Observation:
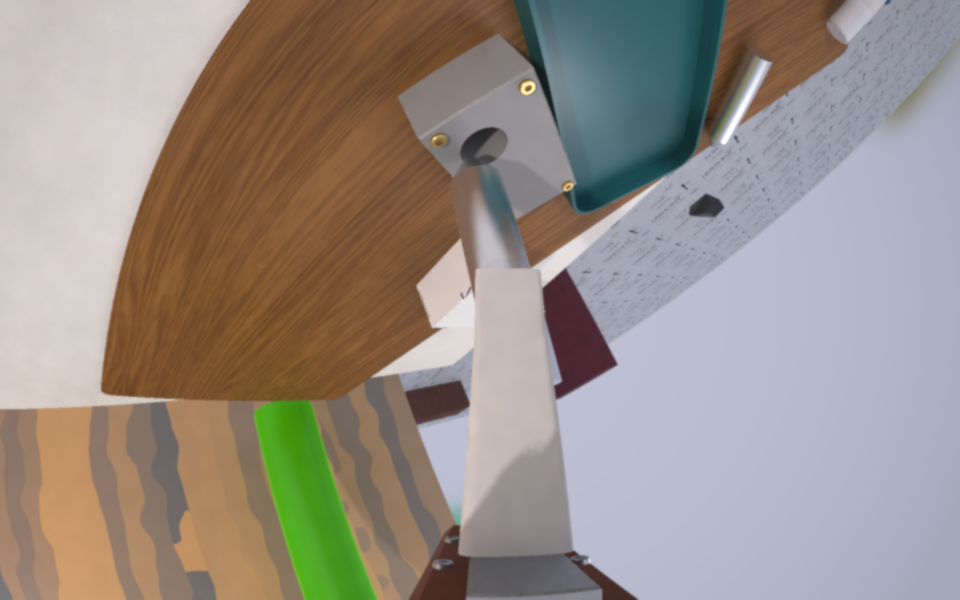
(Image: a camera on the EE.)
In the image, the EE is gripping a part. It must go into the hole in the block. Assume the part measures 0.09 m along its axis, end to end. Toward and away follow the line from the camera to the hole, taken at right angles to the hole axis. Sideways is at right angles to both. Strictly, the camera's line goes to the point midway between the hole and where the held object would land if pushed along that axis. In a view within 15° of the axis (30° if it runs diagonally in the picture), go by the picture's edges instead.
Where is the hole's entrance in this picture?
(484, 147)
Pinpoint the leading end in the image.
(469, 160)
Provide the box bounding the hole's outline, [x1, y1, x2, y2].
[460, 127, 507, 166]
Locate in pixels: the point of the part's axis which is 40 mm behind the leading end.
(492, 245)
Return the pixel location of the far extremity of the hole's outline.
(492, 161)
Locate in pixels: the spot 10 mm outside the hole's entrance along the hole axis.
(494, 163)
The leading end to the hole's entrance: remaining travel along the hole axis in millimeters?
2.7 mm
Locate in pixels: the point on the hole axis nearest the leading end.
(487, 151)
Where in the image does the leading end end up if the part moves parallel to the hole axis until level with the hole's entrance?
(467, 155)
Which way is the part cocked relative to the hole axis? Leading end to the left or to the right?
right
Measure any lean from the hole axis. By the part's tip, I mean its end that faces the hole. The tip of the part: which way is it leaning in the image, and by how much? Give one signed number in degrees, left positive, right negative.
-11°
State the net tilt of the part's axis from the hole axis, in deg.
11 degrees
